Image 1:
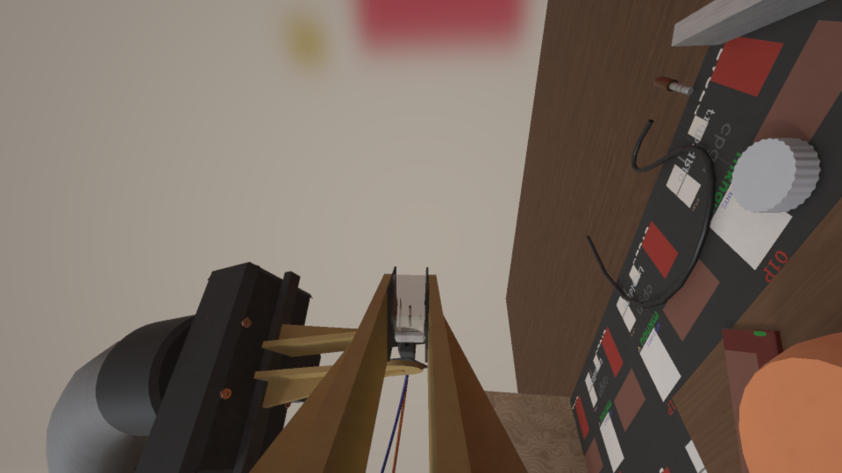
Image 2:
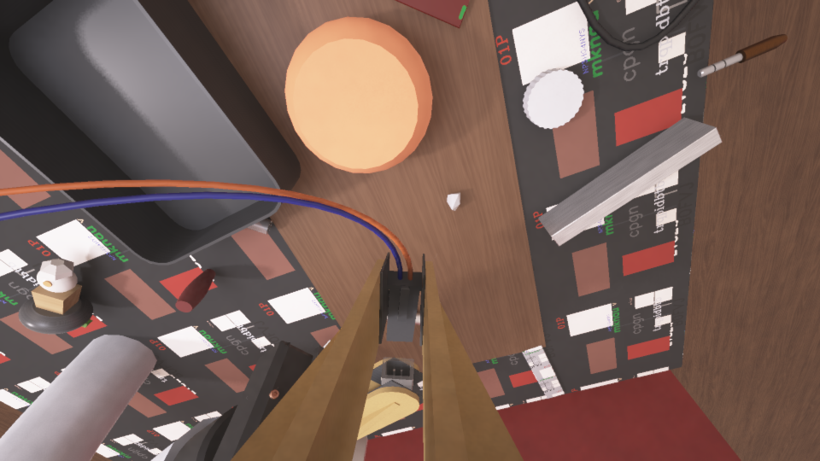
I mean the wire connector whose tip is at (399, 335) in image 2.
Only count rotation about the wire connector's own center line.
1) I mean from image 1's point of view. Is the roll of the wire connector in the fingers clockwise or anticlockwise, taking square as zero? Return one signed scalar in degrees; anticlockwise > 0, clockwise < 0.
-3
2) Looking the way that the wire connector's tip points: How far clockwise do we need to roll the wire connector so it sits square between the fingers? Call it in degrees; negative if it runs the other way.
+3
